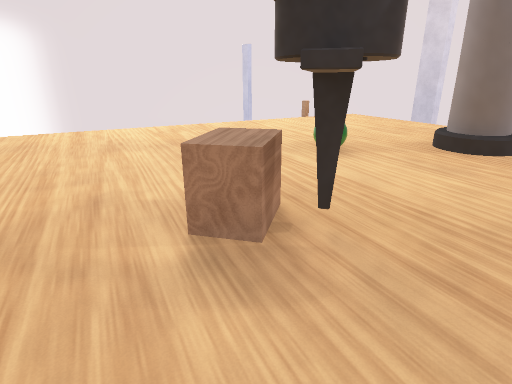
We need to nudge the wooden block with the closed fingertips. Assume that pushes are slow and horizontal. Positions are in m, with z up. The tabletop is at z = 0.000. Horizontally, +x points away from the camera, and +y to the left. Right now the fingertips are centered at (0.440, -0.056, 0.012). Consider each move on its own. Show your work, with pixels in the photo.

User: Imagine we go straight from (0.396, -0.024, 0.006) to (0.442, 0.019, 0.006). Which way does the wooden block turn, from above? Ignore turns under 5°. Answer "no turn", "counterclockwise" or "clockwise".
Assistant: Center of mass: (238, 178)
Path: (272, 256) to (195, 215)
Looking along the push, its line passes 0.026 m left of the center of mass.
Pushing on the left turns it clockwise.
Answer: clockwise

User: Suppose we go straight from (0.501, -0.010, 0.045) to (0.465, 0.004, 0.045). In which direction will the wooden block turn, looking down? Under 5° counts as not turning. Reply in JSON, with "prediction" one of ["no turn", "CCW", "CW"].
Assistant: Center of mass: (238, 178)
Path: (246, 132) to (221, 141)
Looking along the push, its line passes 0.015 m right of the center of mass.
Pushing on the right turns it counterclockwise.
Answer: {"prediction": "CCW"}

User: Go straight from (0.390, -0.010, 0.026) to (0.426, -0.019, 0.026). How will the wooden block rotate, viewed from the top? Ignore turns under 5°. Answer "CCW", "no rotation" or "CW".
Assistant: Center of mass: (238, 178)
Path: (238, 222) to (259, 192)
Looking along the push, its line passes 0.019 m right of the center of mass.
Pushing on the right turns it counterclockwise.
Answer: CCW

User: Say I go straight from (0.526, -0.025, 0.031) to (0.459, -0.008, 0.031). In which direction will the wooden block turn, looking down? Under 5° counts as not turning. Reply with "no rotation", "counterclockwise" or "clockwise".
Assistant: Center of mass: (238, 178)
Path: (265, 144) to (241, 165)
The line of the push goes through the center of mass.
That leaves almost no lever to turn it.
Answer: no rotation

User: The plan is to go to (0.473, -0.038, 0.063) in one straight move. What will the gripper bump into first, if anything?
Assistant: Path of the gripper's tip: (324, 206) to (290, 109)
Height above the table: 0.012 m to 0.063 m
Nothing is in the way.
Answer: Nothing

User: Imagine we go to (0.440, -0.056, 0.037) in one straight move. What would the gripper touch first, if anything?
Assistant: Path of the gripper's tip: (324, 206) to (327, 164)
Height above the table: 0.012 m to 0.037 m
Nothing is in the way.
Answer: Nothing
